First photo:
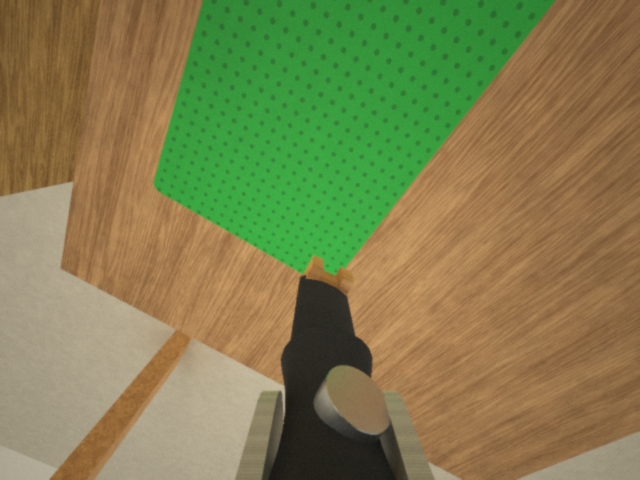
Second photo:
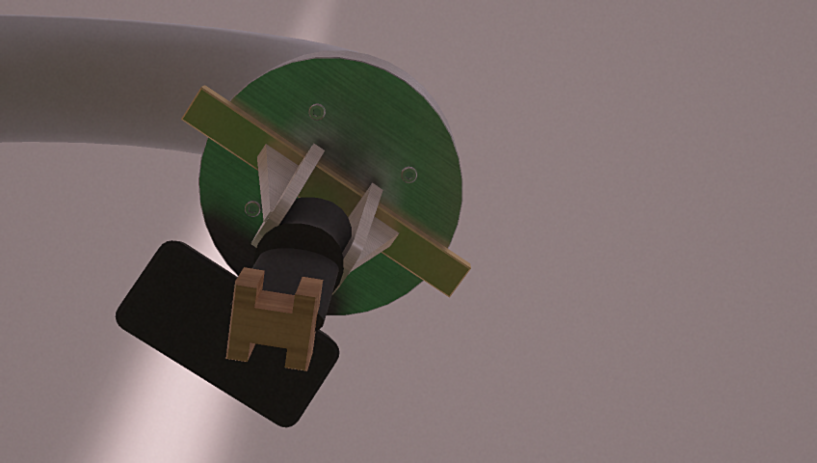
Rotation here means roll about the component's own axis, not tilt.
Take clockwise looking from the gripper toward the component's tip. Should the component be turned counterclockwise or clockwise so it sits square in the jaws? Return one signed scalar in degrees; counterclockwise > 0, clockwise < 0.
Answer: +25
